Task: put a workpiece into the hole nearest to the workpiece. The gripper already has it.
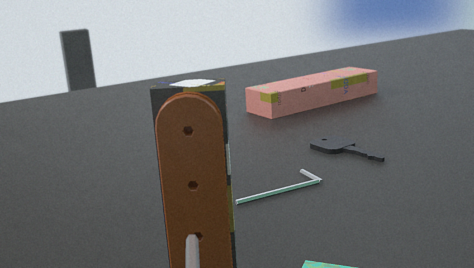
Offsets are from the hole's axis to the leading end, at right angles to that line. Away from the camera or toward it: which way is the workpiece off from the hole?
away
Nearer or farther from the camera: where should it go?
nearer
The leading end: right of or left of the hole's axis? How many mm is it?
right, 2.7 mm
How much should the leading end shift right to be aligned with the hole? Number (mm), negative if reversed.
-2.7
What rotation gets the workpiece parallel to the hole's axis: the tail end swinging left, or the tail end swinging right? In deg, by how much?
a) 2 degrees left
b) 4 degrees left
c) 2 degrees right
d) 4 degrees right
b
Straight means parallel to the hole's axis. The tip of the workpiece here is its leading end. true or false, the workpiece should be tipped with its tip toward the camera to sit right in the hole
true
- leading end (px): [192, 239]
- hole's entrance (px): [193, 185]
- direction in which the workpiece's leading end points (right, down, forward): [-0.09, -0.15, 0.98]
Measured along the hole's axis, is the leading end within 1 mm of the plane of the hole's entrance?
no
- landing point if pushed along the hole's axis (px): [200, 189]
